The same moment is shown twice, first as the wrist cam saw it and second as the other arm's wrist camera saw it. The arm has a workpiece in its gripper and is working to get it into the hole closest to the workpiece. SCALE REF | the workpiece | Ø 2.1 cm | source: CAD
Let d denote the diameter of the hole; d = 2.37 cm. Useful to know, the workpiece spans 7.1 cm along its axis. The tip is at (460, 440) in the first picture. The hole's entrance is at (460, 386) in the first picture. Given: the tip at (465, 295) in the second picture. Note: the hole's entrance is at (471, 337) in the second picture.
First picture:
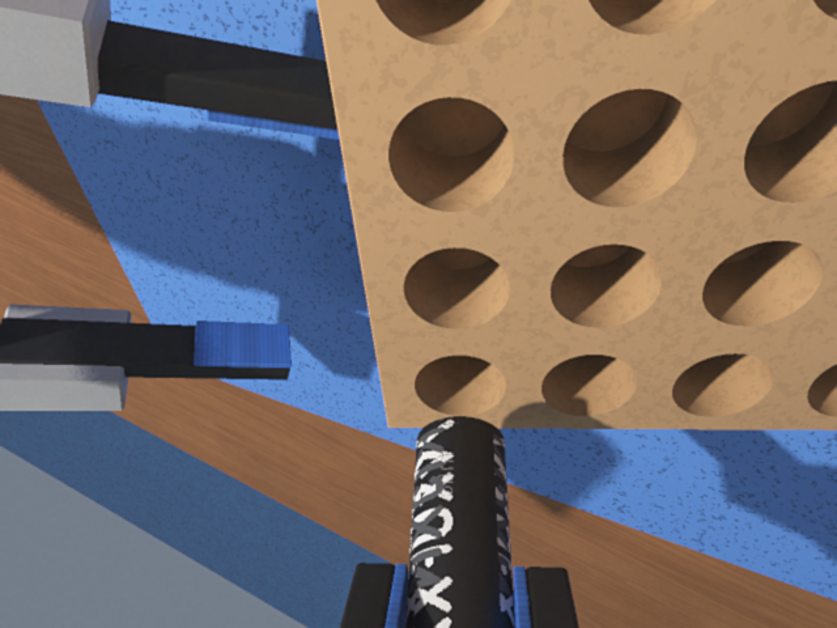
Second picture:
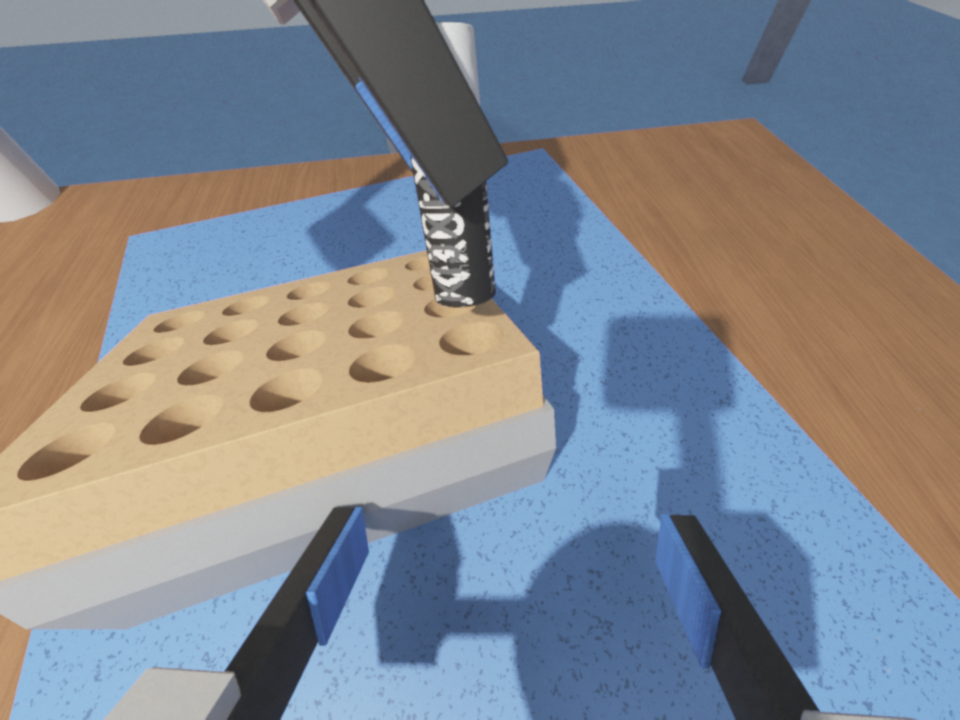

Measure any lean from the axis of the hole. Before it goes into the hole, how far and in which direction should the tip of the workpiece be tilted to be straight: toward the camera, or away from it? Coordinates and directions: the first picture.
2.7° away from the camera

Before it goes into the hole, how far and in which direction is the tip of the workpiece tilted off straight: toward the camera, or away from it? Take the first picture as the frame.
2.7° toward the camera

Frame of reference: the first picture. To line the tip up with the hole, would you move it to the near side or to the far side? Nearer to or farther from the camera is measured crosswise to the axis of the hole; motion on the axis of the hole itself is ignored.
Near side

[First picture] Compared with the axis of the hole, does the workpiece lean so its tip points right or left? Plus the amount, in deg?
Left, 0.6°
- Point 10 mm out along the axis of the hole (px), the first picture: (459, 417)
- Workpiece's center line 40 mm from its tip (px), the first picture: (460, 614)
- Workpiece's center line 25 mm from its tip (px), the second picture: (455, 220)
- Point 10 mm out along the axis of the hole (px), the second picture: (466, 313)
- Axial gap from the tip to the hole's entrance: 16.3 mm
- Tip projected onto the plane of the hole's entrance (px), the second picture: (472, 336)
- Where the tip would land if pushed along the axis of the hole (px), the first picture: (461, 389)

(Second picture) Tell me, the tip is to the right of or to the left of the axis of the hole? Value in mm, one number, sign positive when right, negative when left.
0.7

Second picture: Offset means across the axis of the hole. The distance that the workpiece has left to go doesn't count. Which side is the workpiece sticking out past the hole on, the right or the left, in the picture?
right
